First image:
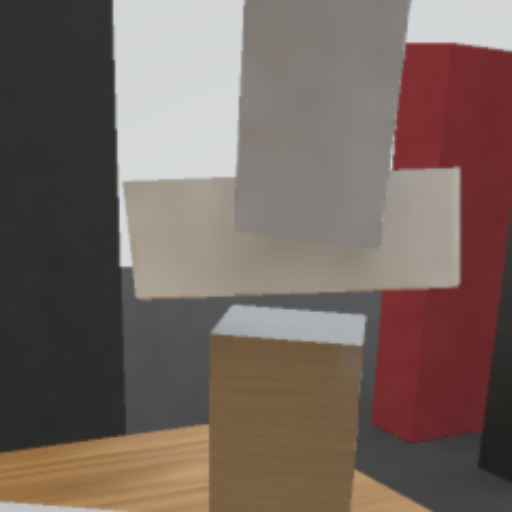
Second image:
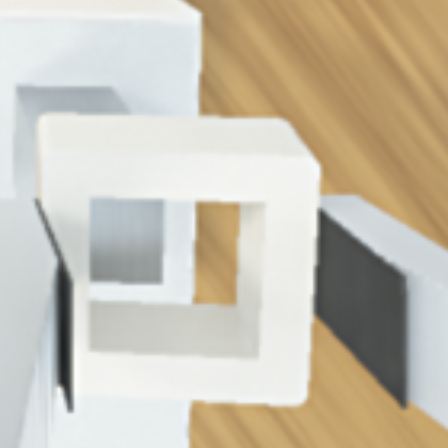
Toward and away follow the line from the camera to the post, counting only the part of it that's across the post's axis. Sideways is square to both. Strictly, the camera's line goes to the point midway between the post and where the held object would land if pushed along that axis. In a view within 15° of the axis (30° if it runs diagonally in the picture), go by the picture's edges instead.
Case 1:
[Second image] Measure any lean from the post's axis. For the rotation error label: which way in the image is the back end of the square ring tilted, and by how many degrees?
Left, 6.3°
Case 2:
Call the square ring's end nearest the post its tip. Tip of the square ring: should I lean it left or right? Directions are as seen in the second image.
Left.
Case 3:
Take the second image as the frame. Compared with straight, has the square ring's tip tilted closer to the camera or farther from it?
Closer to the camera.
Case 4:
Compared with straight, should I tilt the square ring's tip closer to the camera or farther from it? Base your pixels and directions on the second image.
Farther from the camera.
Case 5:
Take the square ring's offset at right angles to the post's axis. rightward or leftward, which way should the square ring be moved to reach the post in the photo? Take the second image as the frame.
leftward
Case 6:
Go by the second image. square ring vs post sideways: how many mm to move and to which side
8 mm, left
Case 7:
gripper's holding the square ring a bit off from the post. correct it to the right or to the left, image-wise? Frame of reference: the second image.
to the left
